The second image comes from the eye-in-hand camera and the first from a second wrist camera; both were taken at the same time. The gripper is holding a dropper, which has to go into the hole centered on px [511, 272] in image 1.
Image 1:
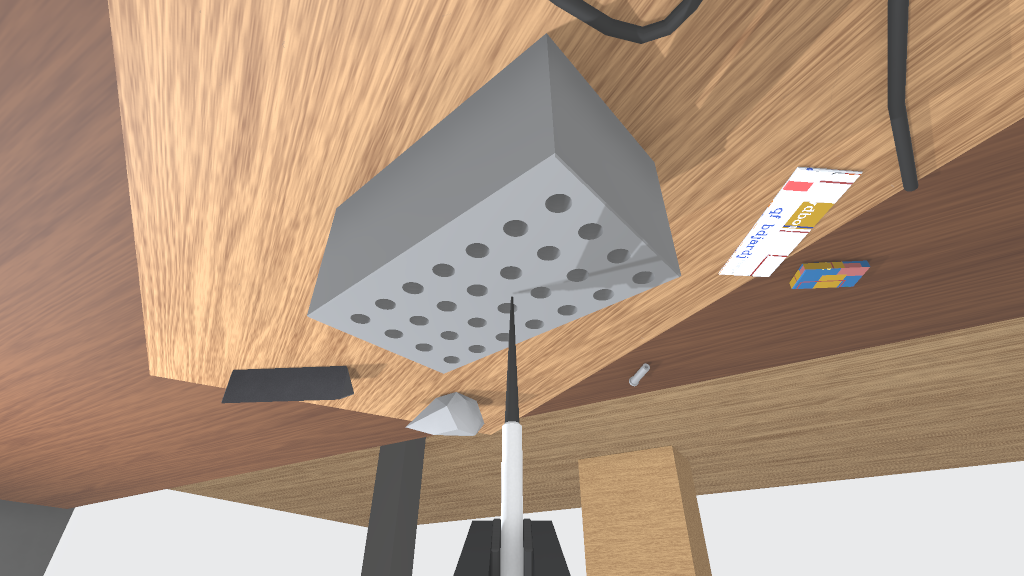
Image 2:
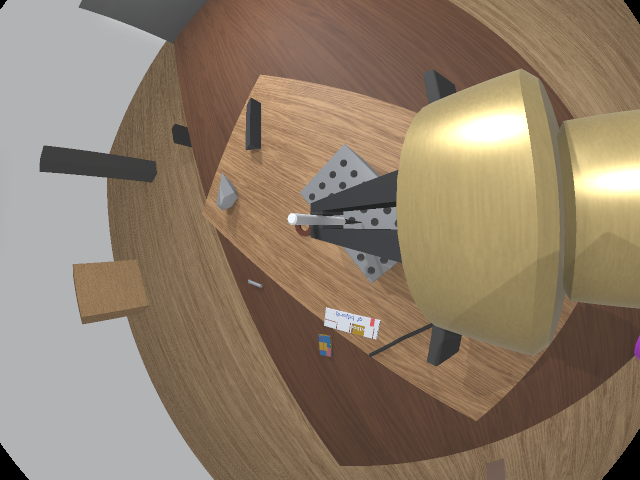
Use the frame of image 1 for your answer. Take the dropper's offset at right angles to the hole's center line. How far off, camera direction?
15 mm too far from the camera.

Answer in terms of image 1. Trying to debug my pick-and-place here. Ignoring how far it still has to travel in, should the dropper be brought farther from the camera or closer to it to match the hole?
Closer

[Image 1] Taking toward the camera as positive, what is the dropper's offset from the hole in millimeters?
-15 mm
